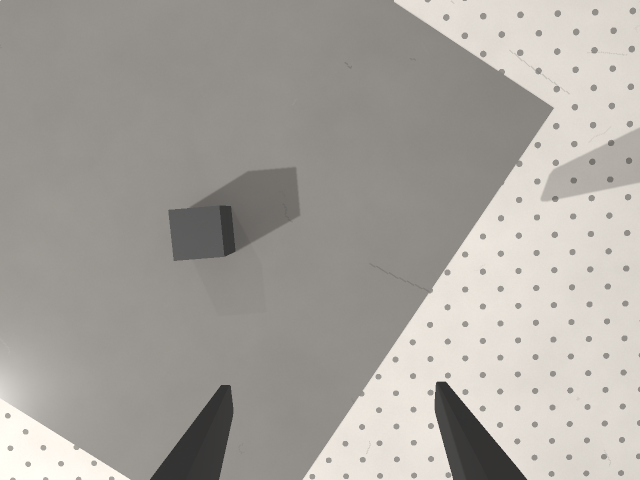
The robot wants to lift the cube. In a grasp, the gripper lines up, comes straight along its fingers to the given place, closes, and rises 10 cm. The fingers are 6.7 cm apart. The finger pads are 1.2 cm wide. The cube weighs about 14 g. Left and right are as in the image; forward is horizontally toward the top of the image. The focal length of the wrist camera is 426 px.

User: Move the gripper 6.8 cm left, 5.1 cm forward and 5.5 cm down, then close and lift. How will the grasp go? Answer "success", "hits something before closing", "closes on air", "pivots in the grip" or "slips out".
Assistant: closes on air

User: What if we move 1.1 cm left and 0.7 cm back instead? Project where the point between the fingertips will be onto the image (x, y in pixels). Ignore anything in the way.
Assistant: (300, 417)
